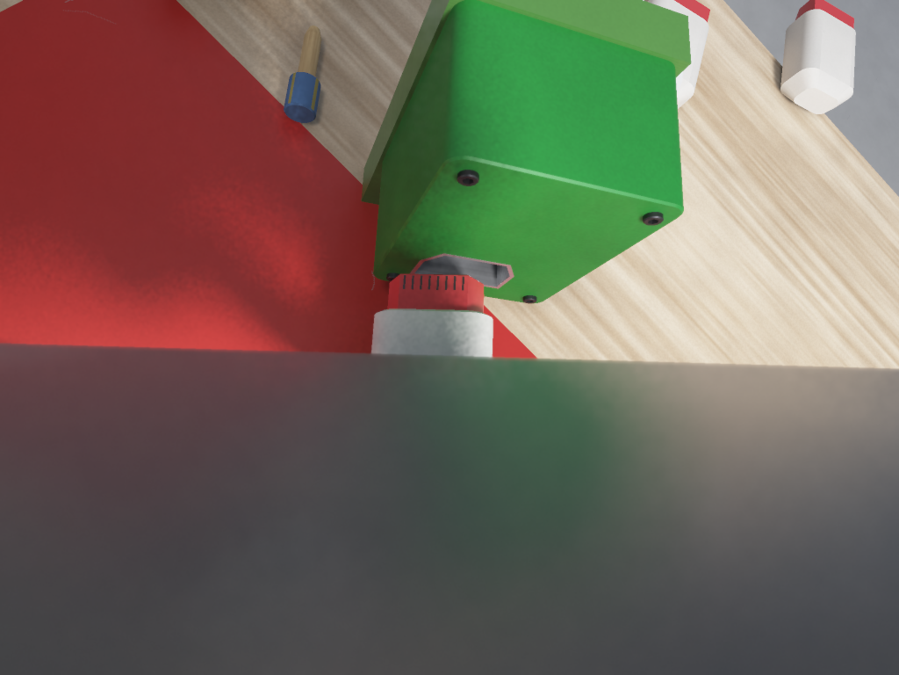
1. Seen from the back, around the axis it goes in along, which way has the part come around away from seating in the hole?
Counterclockwise
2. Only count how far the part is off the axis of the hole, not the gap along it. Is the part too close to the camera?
Yes.
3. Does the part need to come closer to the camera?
No.
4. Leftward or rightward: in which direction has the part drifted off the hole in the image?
Leftward
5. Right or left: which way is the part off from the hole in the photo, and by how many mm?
Left, 7.2 mm
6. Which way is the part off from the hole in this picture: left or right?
left
